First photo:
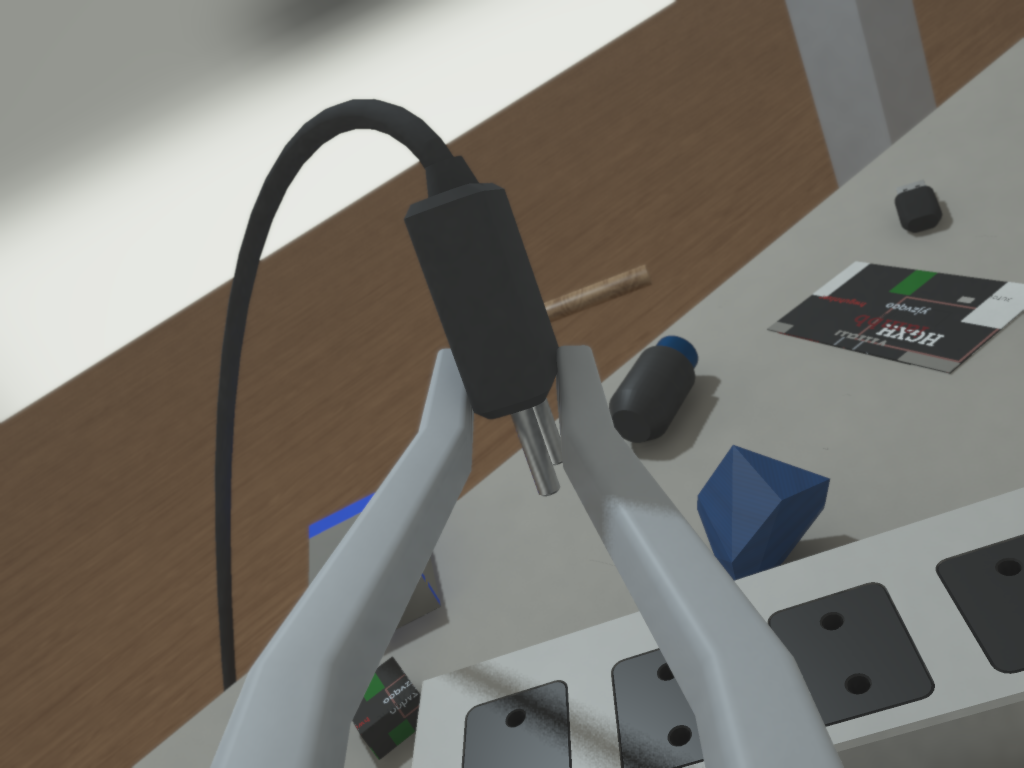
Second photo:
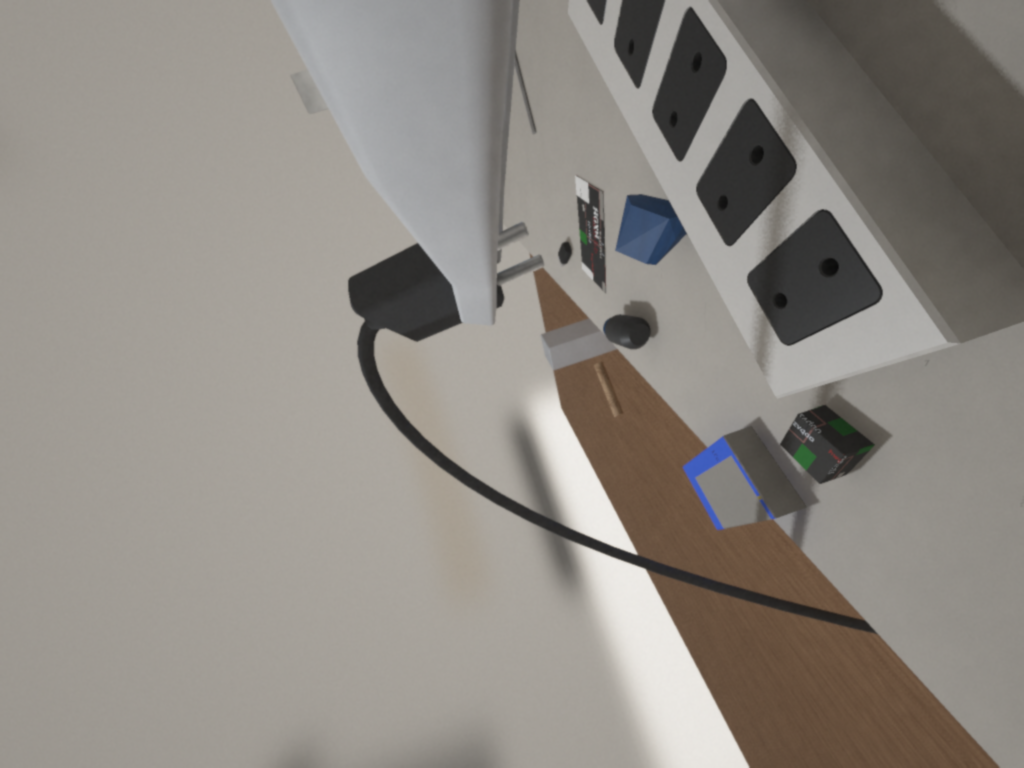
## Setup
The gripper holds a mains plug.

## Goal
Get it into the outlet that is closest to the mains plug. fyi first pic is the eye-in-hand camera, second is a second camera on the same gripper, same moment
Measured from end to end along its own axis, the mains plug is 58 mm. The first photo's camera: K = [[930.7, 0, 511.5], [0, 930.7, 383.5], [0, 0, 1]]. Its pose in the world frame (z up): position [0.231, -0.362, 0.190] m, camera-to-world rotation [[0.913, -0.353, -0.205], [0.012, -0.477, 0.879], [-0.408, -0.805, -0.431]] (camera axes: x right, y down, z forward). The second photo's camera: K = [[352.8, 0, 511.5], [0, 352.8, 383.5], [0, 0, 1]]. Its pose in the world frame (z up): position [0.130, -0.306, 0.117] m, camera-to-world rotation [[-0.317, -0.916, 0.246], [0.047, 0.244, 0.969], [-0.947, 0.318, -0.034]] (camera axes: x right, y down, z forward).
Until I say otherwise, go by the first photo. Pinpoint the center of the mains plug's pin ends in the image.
[554, 476]
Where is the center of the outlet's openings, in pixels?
[673, 702]
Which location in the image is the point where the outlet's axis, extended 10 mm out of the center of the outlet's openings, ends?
[658, 673]
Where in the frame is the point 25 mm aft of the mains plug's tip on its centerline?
[512, 358]
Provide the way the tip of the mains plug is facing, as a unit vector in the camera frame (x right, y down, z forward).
[0.33, 0.93, 0.16]
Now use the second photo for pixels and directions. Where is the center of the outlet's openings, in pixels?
[737, 180]
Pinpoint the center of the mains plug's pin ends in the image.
[535, 245]
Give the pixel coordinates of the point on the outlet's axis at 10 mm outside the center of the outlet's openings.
[709, 190]
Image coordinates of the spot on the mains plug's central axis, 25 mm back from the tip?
[465, 277]
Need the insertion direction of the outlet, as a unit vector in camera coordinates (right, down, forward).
[0.95, -0.32, 0.03]
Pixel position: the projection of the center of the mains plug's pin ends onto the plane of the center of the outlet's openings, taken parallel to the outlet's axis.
[740, 179]
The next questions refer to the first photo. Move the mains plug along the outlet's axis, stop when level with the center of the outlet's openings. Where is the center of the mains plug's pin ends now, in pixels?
[671, 707]
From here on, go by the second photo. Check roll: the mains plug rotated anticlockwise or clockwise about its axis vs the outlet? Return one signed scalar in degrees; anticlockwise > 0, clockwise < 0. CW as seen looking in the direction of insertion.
0
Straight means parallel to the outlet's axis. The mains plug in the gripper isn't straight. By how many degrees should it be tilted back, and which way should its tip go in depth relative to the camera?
16°, tip away from the camera
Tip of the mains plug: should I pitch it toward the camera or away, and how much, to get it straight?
Away, 16°
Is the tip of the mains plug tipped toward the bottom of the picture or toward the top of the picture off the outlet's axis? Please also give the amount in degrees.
6° up
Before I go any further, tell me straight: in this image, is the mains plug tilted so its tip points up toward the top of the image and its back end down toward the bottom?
Yes
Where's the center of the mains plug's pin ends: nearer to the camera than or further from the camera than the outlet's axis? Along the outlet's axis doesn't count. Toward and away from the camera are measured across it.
nearer
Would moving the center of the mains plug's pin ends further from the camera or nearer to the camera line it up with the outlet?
further
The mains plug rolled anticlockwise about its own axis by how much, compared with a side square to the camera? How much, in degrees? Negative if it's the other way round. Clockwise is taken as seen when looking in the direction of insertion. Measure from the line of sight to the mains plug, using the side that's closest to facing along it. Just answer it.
33
